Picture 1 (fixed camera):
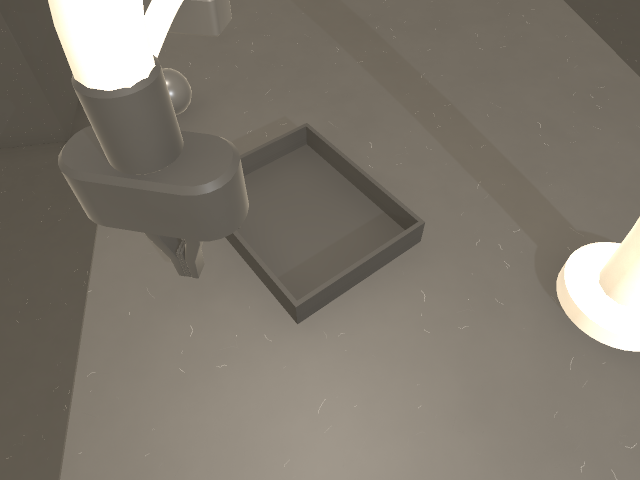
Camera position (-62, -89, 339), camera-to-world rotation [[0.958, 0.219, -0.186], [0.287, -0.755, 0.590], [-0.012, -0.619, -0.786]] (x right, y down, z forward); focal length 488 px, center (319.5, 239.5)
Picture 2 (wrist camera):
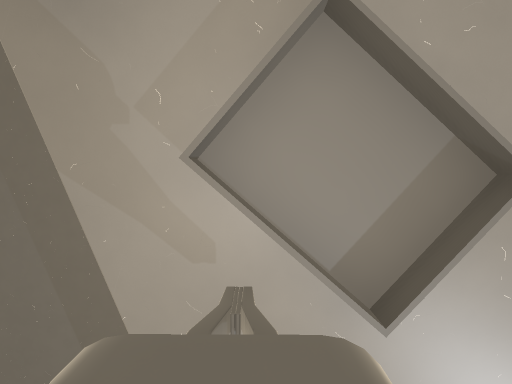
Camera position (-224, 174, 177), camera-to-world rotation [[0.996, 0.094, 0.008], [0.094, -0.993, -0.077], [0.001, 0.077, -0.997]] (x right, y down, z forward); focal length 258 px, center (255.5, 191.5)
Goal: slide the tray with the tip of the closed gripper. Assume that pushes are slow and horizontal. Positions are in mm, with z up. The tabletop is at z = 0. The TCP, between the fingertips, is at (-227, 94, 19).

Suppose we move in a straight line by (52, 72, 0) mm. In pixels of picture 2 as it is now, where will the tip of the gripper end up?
(334, 192)

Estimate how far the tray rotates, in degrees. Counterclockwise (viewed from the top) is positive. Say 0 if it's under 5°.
0
